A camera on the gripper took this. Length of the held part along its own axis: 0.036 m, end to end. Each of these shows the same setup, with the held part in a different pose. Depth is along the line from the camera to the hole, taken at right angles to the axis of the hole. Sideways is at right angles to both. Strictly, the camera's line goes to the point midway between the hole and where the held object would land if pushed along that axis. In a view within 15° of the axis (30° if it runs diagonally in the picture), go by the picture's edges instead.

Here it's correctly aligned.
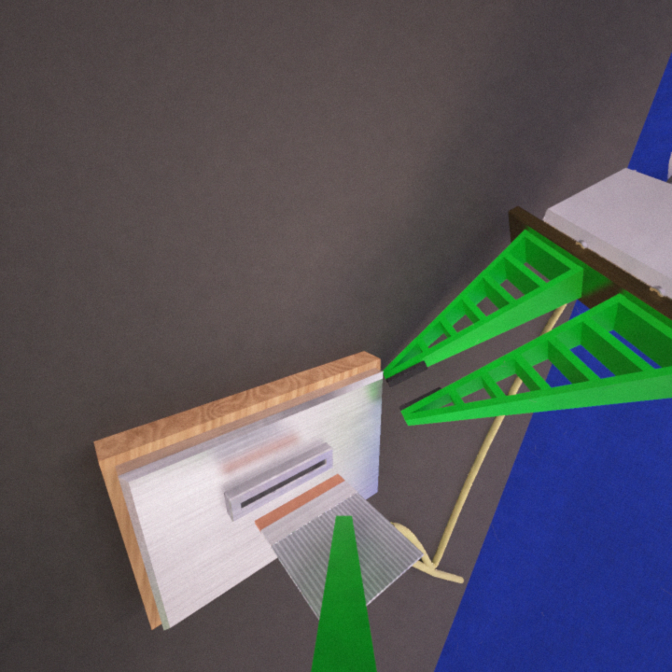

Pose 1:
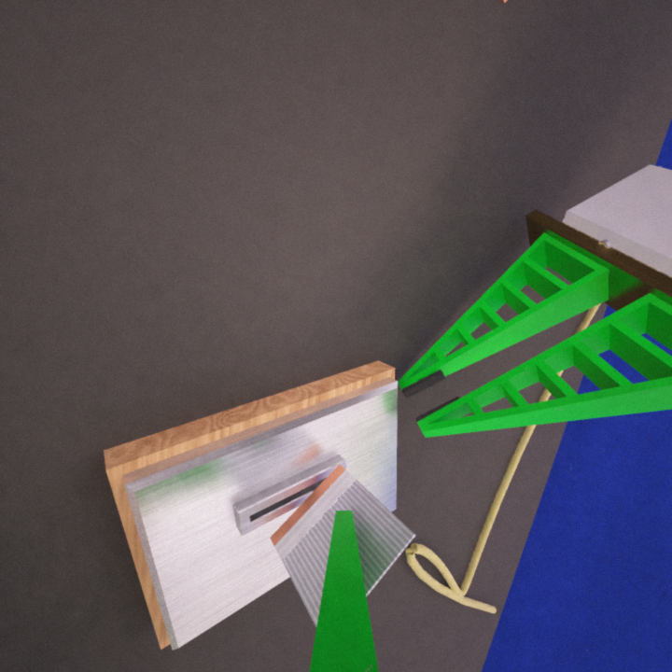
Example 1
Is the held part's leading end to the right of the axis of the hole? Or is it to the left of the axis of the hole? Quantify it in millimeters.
Right, 1.2 mm
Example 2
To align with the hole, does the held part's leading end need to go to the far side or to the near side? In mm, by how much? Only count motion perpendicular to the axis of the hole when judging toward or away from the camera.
Near side, 3.1 mm
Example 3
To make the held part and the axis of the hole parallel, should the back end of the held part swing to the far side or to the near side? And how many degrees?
Far side, 7 degrees
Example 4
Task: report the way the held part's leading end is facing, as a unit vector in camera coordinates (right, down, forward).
[-0.50, -0.17, 0.85]

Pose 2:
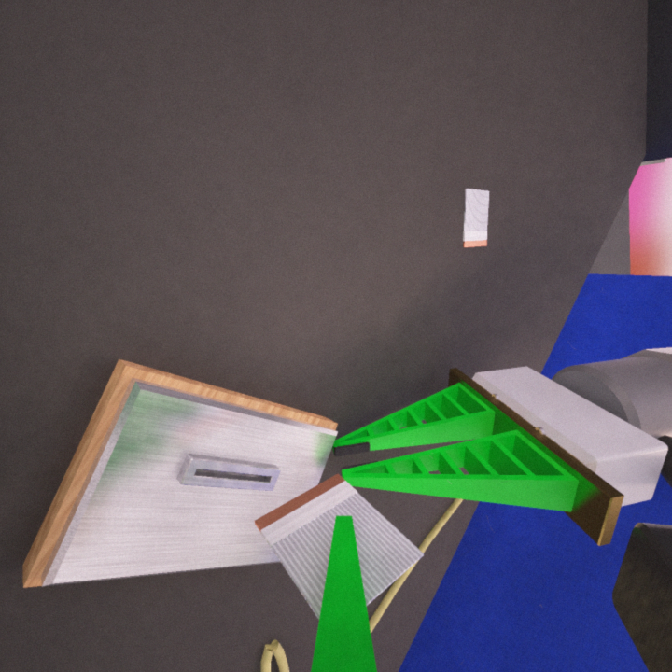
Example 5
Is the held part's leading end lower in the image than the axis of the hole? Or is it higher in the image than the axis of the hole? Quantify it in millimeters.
Higher, 8.2 mm
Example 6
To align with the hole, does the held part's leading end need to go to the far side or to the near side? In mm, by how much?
Near side, 1.0 mm
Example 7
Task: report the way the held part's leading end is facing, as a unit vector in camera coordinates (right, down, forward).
[-0.62, -0.29, 0.73]
